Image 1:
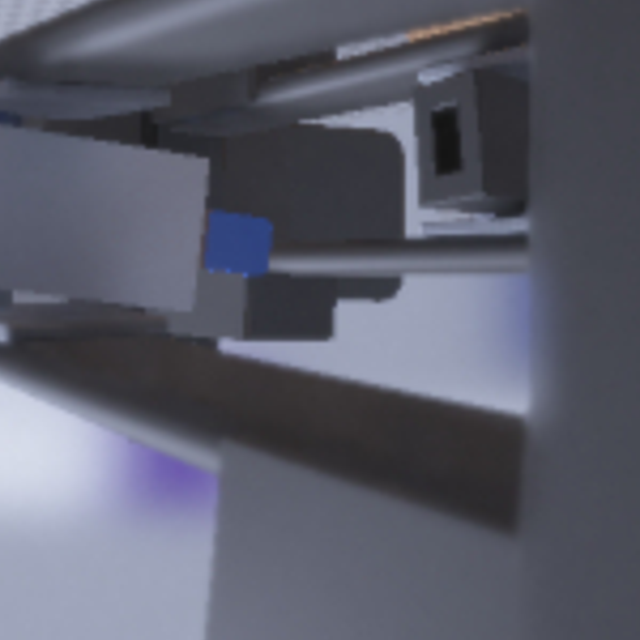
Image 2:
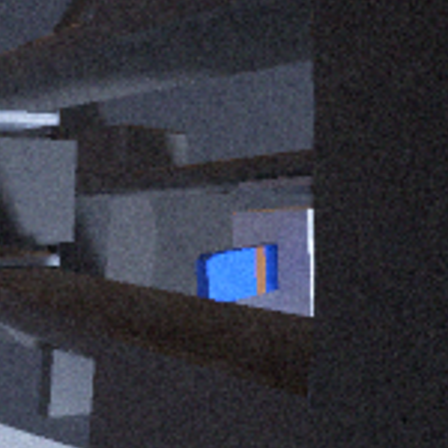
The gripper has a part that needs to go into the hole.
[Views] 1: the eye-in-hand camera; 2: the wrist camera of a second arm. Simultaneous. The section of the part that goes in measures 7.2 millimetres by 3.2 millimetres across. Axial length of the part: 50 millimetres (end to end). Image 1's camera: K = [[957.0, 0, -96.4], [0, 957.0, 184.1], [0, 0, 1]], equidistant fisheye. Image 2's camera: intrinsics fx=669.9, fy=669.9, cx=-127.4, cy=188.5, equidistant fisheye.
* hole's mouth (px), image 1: (446, 139)
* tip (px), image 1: (263, 248)
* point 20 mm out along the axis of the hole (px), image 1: (329, 120)
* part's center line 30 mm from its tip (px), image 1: (58, 218)
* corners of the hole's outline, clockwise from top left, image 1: (431, 109), (456, 102), (461, 170), (436, 175)
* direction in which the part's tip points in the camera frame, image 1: [0.95, 0.14, 0.28]
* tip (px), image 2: (202, 280)
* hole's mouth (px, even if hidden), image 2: (57, 189)
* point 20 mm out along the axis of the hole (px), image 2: (153, 189)
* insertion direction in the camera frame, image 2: [-0.96, 0.00, -0.27]
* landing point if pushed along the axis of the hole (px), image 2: (131, 287)
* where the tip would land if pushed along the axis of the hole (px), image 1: (339, 252)
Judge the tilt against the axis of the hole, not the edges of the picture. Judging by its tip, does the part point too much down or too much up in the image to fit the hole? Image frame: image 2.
down
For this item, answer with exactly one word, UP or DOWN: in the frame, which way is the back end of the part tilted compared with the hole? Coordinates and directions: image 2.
UP
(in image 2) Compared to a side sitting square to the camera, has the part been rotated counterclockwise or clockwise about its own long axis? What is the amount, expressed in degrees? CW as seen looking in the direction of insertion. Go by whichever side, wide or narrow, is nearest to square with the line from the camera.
Hard to tell from this view: somewhere between 1° counterclockwise and 30° counterclockwise. A closer look or another angle would help.
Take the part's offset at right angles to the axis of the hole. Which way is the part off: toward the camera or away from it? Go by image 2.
Toward the camera, 18.7 mm.
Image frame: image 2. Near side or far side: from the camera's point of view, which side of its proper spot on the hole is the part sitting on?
Near side
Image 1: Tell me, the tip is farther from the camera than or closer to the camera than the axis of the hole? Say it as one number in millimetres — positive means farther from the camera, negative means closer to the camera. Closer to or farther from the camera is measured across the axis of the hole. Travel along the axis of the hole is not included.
17.9
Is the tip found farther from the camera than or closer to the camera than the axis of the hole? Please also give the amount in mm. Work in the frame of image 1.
farther, 17.9 mm
